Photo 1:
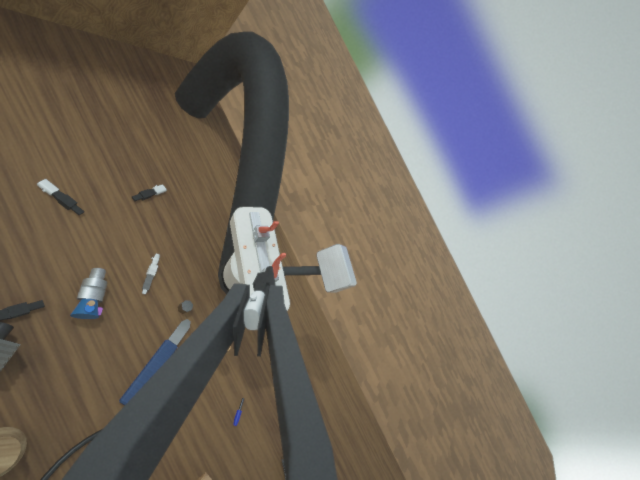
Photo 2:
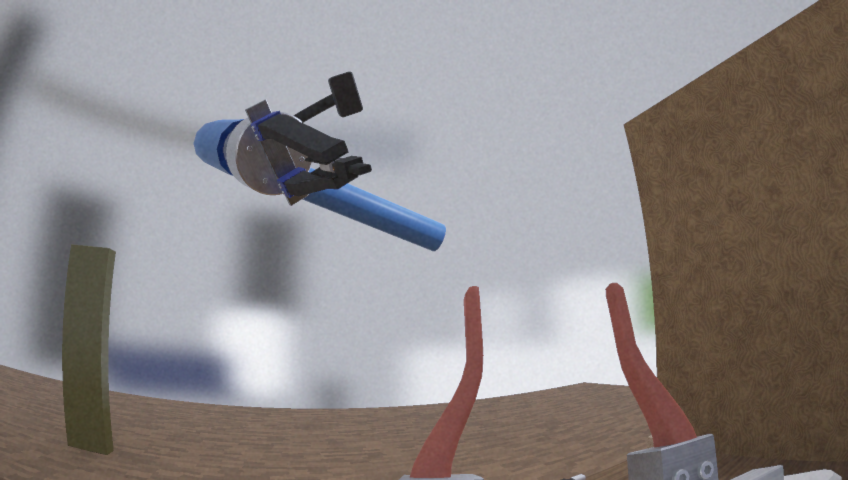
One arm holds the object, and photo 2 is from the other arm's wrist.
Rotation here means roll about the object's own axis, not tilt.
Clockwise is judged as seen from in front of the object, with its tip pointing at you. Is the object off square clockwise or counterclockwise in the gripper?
clockwise

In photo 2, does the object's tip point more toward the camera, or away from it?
toward

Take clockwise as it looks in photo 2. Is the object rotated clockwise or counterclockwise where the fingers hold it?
clockwise

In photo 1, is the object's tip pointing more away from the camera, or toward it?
away
